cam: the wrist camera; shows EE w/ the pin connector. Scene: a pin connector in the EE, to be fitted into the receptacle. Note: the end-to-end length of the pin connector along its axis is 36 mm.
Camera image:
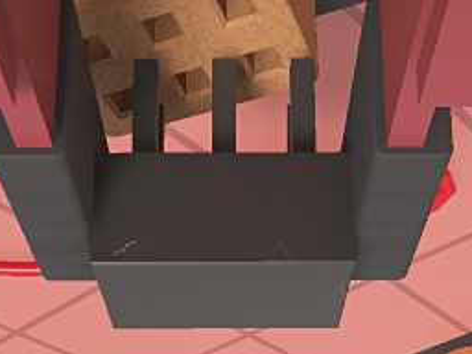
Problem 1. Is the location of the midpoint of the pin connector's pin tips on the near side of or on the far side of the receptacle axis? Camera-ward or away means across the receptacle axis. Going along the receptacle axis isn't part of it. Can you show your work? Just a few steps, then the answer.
Leading end at [224, 88], receptacle at [178, 58]
Gap along the axis ≈ 1.4 mm
Pushed straight in, it lands at [224, 82]
Its miss has a component of 22.6 px to the far side
Scale that way ≈ 4.54 px/mm
Offset = 22.6 / 4.54 = 5.0 mm
Answer: far side
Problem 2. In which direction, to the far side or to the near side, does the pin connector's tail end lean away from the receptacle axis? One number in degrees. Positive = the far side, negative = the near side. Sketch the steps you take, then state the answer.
If it were straight, the pin connector would be seen about 48° from end-on
It's seen about 56° from end-on
Its tail end leans 56 - 48 = 8° to the far side, so its leading end points to the near side
Answer: 8
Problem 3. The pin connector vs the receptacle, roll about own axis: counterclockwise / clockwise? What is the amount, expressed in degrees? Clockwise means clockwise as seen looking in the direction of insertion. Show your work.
Across its leading end, its midline runs from [138, 89] to [310, 88]
Matched to the receptacle, that would run from [147, 106] to [307, 69]
So it's rolled about 21° clockwise
Answer: clockwise, 21°
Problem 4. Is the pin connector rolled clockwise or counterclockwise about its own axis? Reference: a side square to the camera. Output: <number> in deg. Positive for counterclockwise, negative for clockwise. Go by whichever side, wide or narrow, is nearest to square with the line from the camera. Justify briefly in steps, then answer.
Across its leading end, its midline runs from [138, 89] to [310, 88]
Square to the camera, that would run from [138, 88] to [310, 89]
So it's rolled about 1° counterclockwise
Answer: 1
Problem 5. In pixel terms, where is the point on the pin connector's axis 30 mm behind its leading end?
[224, 260]
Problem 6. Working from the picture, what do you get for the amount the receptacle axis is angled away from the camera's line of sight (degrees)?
47°
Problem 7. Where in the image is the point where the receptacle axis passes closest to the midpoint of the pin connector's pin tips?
[178, 65]
